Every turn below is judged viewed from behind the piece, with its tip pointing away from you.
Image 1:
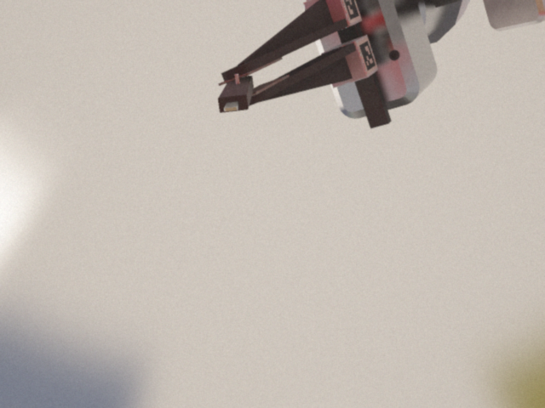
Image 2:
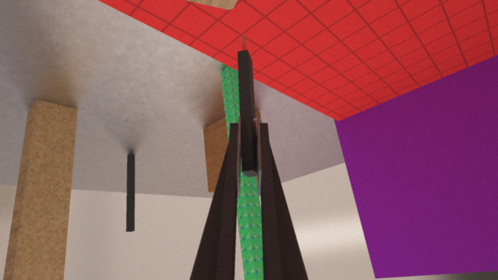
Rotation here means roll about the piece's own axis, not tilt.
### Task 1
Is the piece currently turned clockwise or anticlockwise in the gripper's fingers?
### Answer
anticlockwise

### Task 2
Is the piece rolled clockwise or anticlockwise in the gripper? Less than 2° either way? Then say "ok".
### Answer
anticlockwise
